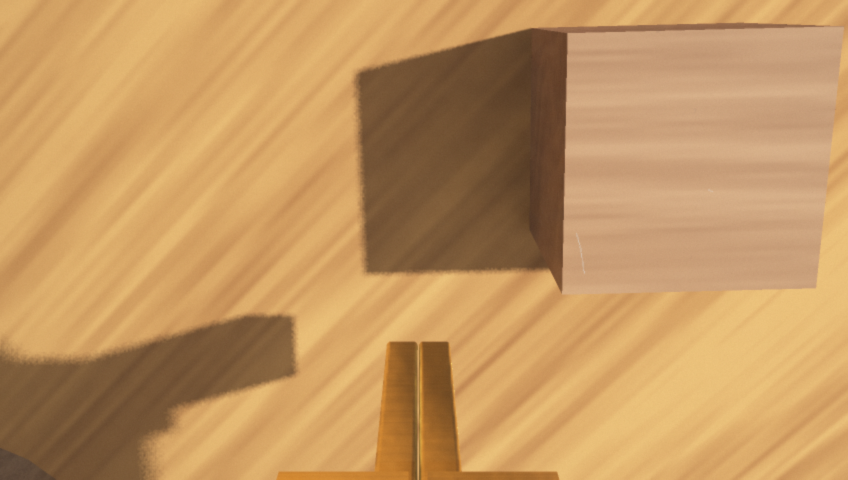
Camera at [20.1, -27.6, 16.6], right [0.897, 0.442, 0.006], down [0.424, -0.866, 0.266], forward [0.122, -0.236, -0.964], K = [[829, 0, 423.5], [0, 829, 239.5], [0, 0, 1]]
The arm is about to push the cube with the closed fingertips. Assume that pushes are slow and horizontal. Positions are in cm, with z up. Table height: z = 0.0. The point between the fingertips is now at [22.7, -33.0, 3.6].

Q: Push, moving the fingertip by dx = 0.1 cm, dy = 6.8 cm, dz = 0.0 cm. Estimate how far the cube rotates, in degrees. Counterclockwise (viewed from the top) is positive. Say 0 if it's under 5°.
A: -22

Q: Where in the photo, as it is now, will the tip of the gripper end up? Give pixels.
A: [622, 3]

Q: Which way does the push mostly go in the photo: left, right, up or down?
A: up

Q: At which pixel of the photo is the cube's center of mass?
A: [660, 145]

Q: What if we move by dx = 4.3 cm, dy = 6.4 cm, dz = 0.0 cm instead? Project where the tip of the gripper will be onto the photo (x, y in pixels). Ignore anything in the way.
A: [840, 152]

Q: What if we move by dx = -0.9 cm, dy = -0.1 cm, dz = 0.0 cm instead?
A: [371, 359]
